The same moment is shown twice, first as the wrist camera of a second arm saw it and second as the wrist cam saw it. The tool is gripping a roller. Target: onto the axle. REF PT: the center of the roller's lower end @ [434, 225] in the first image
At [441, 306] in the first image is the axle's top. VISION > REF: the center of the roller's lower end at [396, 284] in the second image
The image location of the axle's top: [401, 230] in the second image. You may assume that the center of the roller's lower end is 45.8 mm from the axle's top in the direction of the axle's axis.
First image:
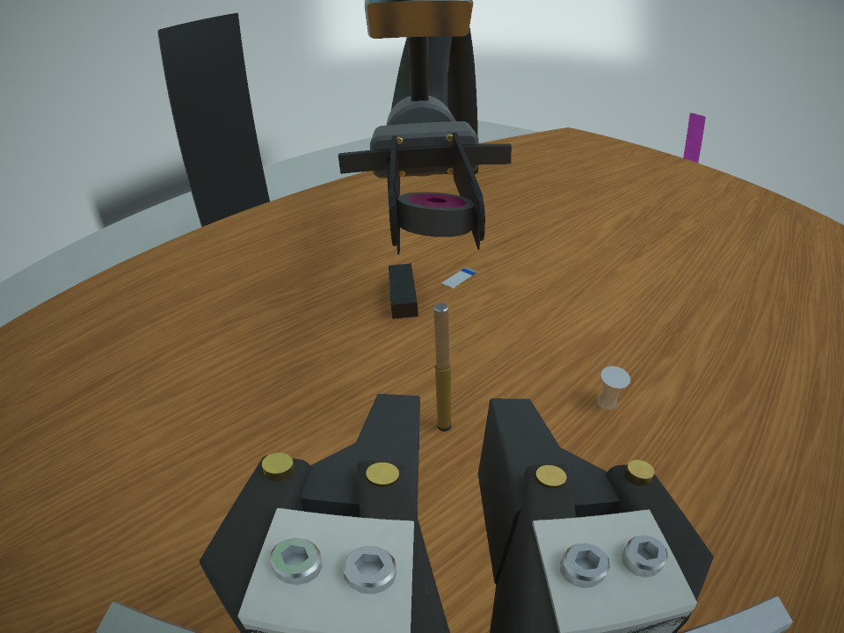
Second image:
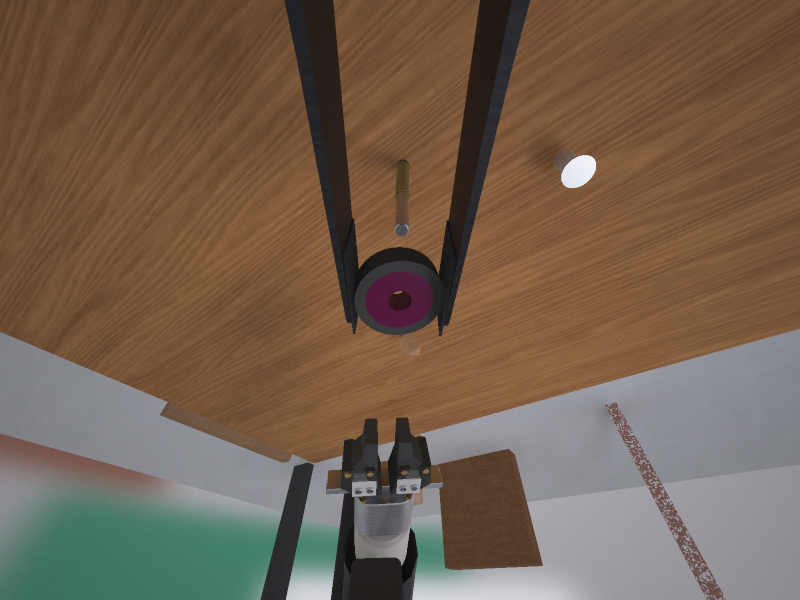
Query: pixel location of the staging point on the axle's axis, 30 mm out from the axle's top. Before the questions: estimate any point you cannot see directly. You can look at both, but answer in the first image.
[439, 255]
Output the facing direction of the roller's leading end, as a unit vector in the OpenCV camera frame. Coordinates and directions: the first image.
[-0.06, 0.87, 0.49]
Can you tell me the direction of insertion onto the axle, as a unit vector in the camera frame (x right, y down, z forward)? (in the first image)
[0.05, 0.80, 0.60]
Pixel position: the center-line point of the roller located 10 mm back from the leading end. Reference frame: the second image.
[399, 298]
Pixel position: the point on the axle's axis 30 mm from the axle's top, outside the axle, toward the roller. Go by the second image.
[401, 263]
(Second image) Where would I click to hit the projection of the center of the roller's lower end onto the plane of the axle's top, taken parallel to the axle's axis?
[398, 230]
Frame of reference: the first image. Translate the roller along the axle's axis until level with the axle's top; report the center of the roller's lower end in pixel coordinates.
[437, 306]
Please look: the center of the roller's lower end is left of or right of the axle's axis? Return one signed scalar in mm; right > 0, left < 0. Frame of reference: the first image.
-2
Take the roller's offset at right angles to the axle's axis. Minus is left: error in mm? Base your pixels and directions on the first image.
-2 mm
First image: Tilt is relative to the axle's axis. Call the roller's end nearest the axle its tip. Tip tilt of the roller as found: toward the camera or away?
As found, the tip is tilted 7.4° toward the camera.
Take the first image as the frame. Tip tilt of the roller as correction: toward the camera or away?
As correction, the tip should be tilted 7.4° away from the camera.
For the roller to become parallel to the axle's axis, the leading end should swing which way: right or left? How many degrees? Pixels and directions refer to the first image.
Right, 6.5 deg
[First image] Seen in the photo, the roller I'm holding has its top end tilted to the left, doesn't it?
No
